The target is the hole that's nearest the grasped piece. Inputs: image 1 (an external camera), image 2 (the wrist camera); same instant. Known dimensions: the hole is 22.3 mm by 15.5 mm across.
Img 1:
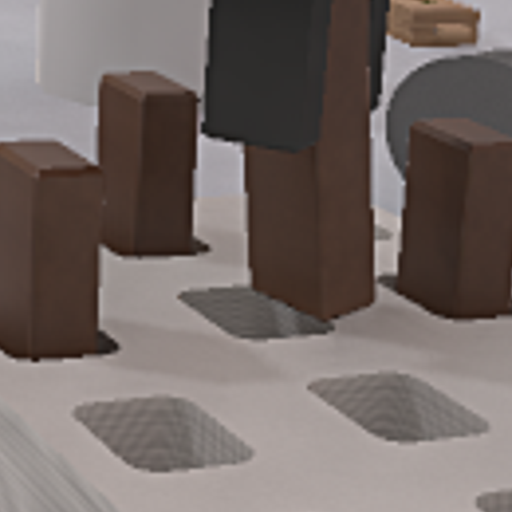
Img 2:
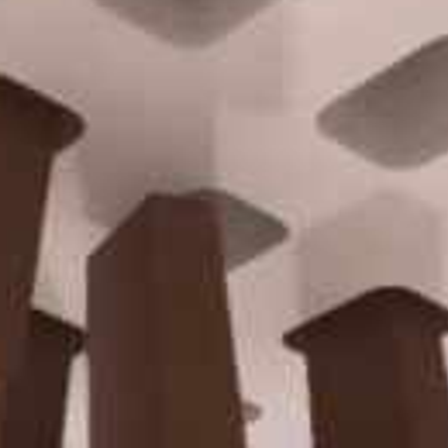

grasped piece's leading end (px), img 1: (312, 299)
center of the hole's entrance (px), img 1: (255, 311)
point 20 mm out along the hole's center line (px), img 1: (265, 167)
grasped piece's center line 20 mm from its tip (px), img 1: (306, 160)
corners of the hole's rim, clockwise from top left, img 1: (168, 291), (268, 283), (346, 332), (240, 342)
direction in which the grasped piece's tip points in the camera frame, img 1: [0.07, 0.93, 0.37]
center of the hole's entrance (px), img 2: (193, 243)
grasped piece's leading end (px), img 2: (149, 226)
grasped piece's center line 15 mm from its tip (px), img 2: (160, 386)
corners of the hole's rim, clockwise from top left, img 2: (87, 253), (205, 180), (303, 231), (182, 298)
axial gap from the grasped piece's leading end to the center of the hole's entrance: 1 mm
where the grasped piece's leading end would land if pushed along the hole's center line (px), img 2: (150, 213)
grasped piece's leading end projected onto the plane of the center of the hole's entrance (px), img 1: (311, 309)
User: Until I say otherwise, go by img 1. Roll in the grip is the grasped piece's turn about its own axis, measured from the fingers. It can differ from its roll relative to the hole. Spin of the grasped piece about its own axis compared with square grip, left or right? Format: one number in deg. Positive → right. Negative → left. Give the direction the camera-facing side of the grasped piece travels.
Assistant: -29
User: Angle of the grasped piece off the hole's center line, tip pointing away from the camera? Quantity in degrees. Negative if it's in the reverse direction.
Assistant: 6
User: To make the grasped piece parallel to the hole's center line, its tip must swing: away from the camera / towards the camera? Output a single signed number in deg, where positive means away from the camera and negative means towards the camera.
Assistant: -6
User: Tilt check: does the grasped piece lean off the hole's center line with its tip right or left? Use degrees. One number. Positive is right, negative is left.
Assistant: 6
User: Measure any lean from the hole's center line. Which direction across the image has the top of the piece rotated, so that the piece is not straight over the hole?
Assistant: Left
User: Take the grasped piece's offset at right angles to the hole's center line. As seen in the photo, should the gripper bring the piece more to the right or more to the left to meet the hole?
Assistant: It should bring it more to the left.
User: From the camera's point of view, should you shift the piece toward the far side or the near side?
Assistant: The near side
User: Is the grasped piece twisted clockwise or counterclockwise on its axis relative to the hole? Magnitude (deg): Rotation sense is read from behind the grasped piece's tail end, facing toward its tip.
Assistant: counterclockwise, 11°
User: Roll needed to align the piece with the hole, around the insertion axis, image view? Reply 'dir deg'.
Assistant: cw 11
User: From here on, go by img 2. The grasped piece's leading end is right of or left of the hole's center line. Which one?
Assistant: left
